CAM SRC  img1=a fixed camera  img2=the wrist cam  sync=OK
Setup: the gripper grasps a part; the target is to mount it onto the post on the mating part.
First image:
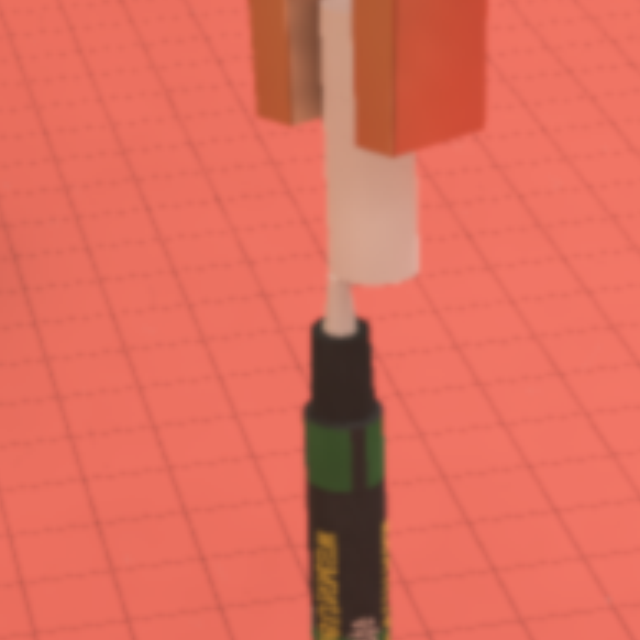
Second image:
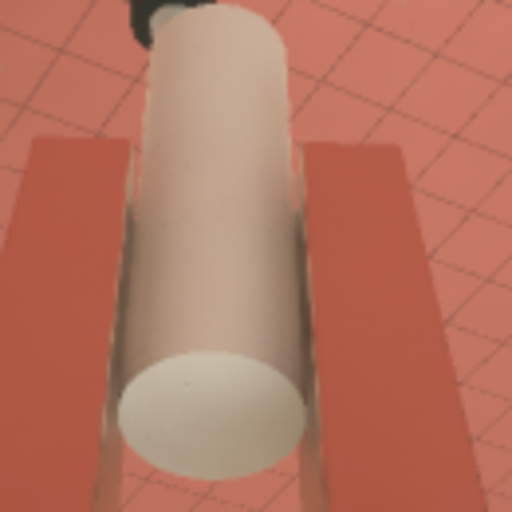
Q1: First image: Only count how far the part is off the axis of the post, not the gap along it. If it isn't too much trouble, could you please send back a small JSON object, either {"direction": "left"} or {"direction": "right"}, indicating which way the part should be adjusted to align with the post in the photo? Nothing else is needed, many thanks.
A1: {"direction": "left"}
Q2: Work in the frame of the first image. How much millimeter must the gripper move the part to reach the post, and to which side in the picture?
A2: 6.1 mm to the left
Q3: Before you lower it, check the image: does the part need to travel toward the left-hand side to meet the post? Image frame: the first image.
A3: Yes
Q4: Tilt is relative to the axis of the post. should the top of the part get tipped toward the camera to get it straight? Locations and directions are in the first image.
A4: yes
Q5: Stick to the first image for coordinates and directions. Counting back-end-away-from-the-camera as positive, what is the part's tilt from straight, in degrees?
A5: 6 degrees
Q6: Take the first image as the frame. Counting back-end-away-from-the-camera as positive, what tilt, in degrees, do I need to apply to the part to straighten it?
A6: -6 degrees
